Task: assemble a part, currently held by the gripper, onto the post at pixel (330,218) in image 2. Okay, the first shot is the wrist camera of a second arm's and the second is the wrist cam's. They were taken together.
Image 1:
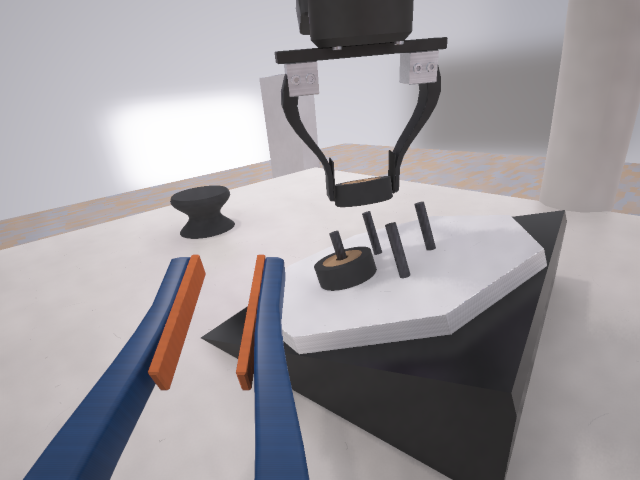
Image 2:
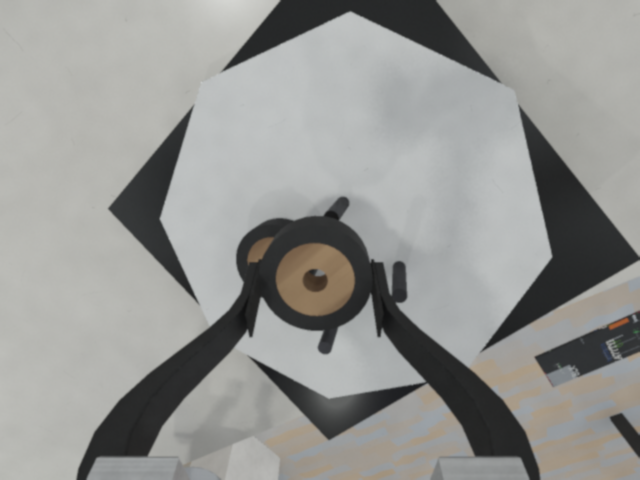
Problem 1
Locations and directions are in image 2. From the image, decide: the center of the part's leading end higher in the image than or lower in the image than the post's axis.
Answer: Lower
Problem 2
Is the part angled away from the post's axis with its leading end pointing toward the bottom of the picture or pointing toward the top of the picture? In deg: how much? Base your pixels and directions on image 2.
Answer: 0°
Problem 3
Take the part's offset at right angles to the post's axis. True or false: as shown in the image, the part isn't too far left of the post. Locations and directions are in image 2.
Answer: False
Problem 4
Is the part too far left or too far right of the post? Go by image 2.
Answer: left
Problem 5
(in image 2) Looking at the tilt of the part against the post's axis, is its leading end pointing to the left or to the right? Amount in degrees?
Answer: 9° left
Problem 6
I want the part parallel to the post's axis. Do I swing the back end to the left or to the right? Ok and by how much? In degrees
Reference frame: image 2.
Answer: 9° left
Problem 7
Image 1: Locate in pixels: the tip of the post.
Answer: [366, 212]
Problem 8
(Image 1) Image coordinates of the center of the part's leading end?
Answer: [363, 201]
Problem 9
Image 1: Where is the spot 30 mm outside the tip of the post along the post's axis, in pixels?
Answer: [354, 173]
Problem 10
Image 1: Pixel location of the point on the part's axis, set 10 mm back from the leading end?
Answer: [361, 187]
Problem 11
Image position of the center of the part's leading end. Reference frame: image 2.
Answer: [317, 265]
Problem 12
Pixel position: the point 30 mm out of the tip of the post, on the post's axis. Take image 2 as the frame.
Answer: [314, 239]
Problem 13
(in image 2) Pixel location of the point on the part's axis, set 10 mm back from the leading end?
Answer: [316, 275]
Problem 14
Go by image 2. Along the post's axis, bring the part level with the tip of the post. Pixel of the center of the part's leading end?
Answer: [323, 256]
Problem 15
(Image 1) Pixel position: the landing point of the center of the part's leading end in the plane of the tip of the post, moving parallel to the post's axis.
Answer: [368, 216]
